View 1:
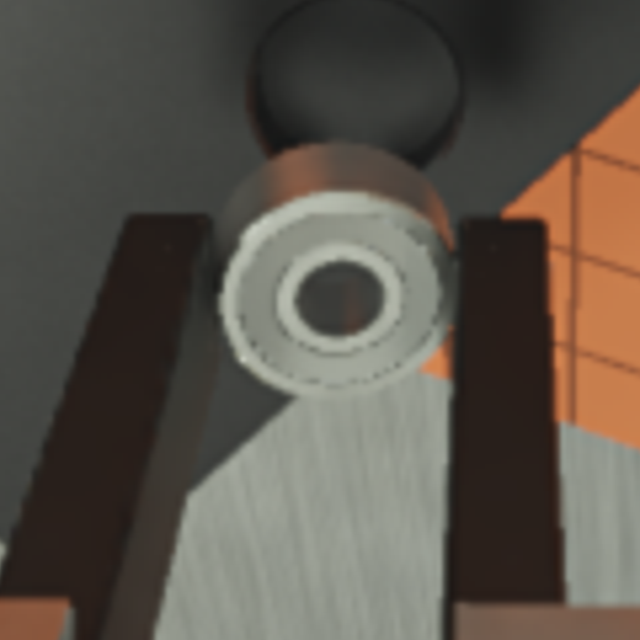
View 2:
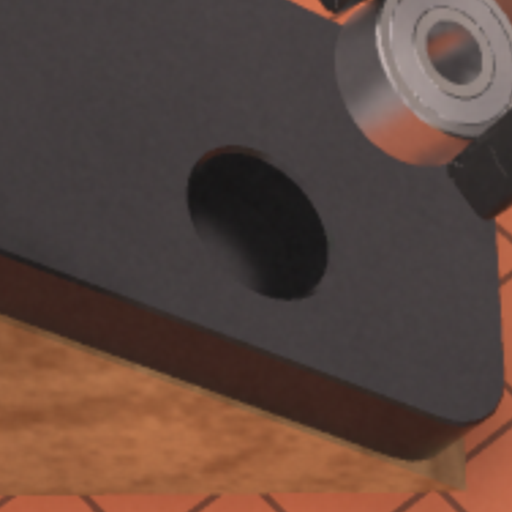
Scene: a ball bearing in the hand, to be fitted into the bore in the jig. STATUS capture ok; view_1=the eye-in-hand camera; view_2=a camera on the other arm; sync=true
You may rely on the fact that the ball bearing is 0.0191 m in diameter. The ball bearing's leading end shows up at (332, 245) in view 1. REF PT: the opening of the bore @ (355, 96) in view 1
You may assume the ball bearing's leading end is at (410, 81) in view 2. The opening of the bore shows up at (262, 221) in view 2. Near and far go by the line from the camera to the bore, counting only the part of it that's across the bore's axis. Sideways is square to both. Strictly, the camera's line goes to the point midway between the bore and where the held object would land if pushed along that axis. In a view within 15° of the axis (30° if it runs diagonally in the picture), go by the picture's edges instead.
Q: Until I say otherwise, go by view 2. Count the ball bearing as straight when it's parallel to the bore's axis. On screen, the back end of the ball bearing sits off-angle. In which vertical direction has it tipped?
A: Down
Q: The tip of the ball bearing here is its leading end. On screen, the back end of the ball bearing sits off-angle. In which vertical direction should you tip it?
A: Up
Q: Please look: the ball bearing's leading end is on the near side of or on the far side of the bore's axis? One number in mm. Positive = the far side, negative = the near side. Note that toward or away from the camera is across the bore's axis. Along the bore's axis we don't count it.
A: -2.6
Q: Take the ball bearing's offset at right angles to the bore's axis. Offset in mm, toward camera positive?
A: 2.6 mm
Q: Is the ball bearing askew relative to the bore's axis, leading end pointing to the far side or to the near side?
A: far side
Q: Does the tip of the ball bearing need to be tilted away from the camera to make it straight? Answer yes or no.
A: no
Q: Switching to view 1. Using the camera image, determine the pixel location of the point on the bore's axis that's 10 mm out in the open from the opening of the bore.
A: (348, 130)
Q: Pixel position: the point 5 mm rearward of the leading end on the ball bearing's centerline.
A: (337, 277)
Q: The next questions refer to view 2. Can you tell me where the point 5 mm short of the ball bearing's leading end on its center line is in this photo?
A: (436, 64)
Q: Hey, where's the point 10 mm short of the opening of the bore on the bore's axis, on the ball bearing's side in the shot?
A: (310, 177)
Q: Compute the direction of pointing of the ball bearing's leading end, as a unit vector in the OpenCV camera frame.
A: [-0.55, 0.31, 0.78]
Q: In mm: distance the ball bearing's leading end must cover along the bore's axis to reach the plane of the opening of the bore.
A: 31.6 mm
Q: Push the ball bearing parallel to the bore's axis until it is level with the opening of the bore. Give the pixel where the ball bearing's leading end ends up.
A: (248, 229)
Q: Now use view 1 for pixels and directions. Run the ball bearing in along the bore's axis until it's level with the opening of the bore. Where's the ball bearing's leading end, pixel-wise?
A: (355, 123)
